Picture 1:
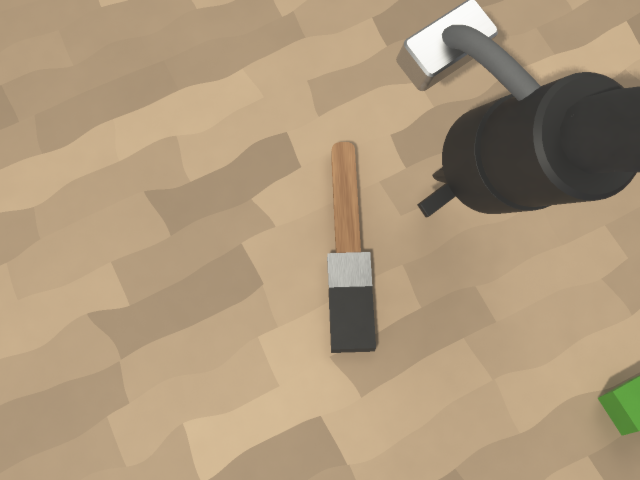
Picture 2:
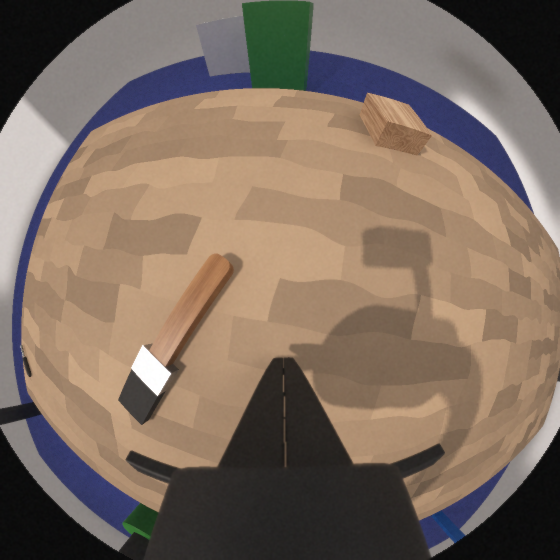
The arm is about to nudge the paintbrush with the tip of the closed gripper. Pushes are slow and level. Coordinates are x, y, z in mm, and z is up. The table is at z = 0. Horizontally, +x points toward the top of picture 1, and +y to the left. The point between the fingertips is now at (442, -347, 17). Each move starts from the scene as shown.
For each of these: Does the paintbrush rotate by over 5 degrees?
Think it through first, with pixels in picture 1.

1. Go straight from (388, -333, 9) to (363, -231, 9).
Center of mass: (348, 254)
Path: (422, 243) to (283, 274)
Looking along the push, its line passes 5 mm left of the center of mass.
Pushing on the left turns it clockwise.
Answer: Yes.

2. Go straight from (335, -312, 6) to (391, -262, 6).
Center of mass: (348, 254)
Path: (396, 313) to (327, 241)
Looking along the push, its line passes 5 mm left of the center of mass.
Pushing on the left turns it clockwise.
Answer: Yes.

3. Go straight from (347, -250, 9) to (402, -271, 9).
Center of mass: (348, 254)
Path: (310, 296) to (339, 225)
Looking along the push, its line passes 14 mm left of the center of mass.
The fingertip meets that side 66° from head-on, so it slides along it, and the force ends up near the center of mass.
Answer: No.
